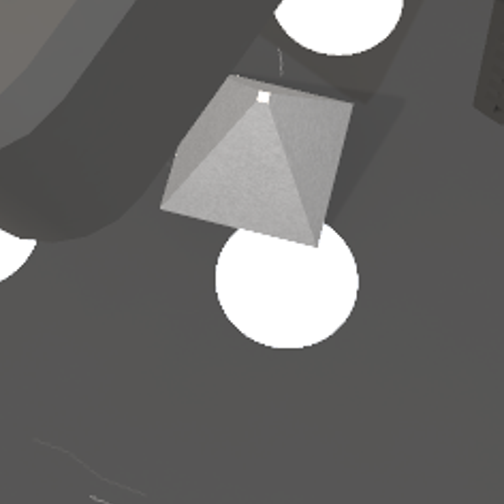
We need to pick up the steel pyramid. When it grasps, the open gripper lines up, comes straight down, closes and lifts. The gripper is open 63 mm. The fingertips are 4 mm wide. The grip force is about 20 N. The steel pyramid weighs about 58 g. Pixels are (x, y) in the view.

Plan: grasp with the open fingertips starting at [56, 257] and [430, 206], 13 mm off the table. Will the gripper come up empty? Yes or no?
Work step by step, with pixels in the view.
Way in: clear.
Between the pads: nothing. They close 6 mm to the side of it.
Answer: Yes
